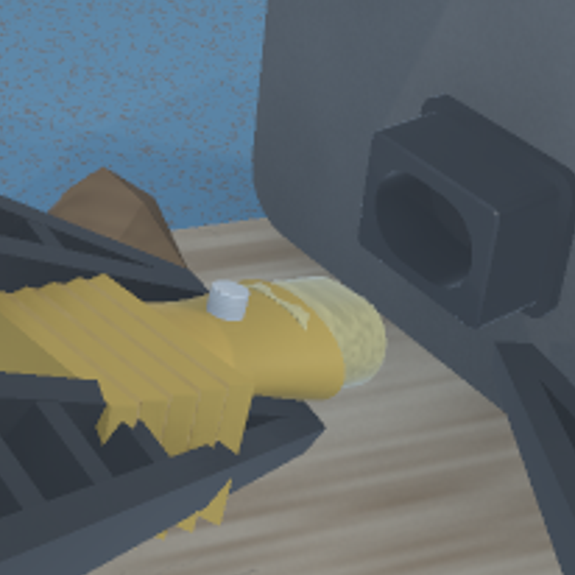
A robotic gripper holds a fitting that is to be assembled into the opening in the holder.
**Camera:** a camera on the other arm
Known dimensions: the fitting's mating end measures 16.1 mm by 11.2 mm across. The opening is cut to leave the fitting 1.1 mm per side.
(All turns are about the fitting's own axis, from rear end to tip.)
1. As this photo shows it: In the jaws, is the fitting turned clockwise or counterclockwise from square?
counterclockwise
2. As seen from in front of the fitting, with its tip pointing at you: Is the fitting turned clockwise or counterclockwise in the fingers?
clockwise
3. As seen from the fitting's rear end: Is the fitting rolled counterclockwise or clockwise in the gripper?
counterclockwise
